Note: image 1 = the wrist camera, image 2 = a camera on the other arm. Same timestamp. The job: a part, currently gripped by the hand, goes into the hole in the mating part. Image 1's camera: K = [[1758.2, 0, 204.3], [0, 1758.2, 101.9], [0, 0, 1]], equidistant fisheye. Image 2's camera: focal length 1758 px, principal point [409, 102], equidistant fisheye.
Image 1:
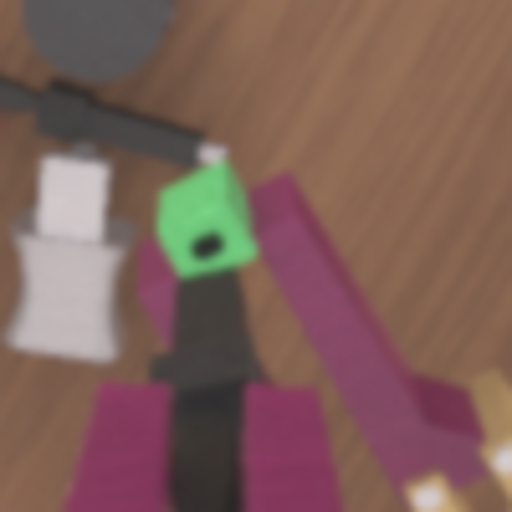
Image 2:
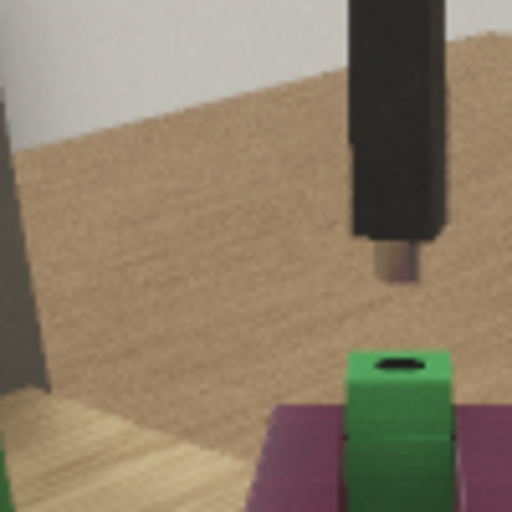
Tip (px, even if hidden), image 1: [212, 280]
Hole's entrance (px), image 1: [207, 246]
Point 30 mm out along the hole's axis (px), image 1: [206, 316]
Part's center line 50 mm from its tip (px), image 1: [209, 418]
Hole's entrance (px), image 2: [399, 364]
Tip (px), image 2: [399, 280]
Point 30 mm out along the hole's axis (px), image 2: [399, 112]
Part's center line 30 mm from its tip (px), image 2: [397, 18]
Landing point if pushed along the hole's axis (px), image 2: [399, 370]
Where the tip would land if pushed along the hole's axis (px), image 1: [213, 256]
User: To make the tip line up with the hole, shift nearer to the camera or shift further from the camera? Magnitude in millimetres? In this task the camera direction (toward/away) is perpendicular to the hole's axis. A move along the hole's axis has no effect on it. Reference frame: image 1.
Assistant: Nearer, 1.6 mm
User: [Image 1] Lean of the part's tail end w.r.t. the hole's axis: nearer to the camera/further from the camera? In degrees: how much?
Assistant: 0°
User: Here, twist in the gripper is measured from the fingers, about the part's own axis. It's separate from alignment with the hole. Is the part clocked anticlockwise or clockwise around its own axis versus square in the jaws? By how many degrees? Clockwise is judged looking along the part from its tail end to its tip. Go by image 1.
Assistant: Unclear from this view: somewhere between 3° anticlockwise and 42° anticlockwise. I'd look again from closer, or from another side.
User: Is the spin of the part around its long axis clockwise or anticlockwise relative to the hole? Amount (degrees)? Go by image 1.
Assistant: Can't tell exactly from this view: probably between 19° clockwise and 19° anticlockwise. A closer look or another angle would help.
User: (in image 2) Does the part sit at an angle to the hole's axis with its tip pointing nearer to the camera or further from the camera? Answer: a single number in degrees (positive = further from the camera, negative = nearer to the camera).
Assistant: 0
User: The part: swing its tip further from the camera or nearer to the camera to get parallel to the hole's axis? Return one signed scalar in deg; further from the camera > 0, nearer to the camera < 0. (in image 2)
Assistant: 0
